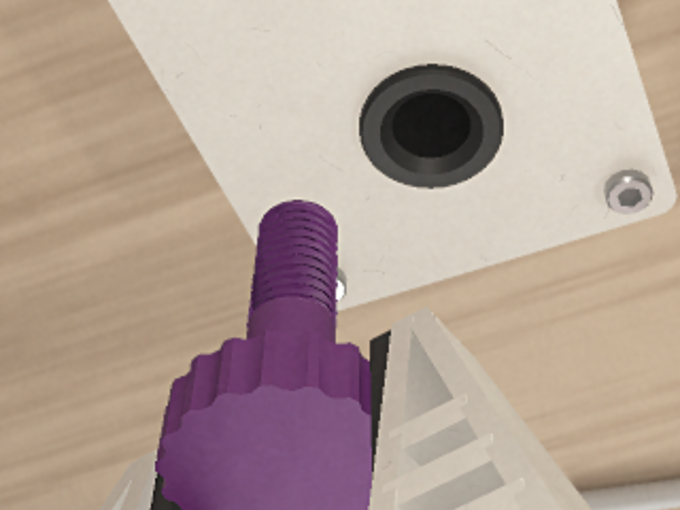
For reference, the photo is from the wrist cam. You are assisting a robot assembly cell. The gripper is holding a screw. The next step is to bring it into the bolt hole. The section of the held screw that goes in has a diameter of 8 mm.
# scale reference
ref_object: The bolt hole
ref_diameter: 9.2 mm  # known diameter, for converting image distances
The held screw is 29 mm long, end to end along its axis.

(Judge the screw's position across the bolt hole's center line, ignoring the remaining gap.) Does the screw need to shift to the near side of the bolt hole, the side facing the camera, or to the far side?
far
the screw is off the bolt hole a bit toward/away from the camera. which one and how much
toward, 2 mm
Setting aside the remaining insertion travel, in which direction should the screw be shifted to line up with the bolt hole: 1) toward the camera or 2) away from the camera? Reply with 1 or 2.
2
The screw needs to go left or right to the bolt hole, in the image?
Right
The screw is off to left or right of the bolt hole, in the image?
Left
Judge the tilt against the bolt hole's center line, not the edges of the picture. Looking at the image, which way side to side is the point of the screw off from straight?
Left
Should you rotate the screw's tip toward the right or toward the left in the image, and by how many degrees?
Toward the right, 1.5°
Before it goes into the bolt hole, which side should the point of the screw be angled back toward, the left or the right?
It should be angled back toward the right.
